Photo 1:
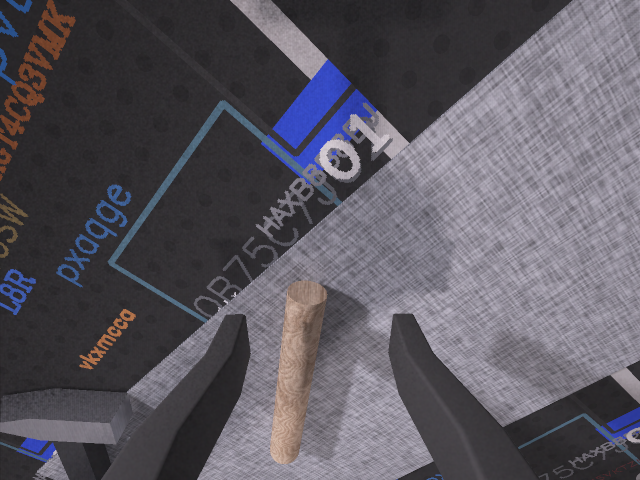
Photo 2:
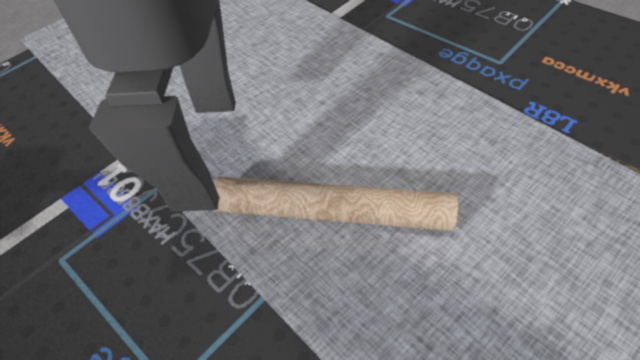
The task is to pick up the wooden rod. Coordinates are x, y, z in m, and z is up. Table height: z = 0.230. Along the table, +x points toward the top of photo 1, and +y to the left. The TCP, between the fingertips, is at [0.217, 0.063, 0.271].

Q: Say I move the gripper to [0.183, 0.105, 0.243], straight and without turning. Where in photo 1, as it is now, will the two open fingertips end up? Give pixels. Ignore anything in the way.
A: [187, 345] and [298, 345]

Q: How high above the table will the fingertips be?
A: 0.013 m

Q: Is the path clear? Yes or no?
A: No

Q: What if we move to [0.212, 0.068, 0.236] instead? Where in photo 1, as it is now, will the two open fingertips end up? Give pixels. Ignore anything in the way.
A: [251, 296] and [366, 295]

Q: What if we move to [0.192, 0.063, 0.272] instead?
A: [253, 376] and [385, 376]
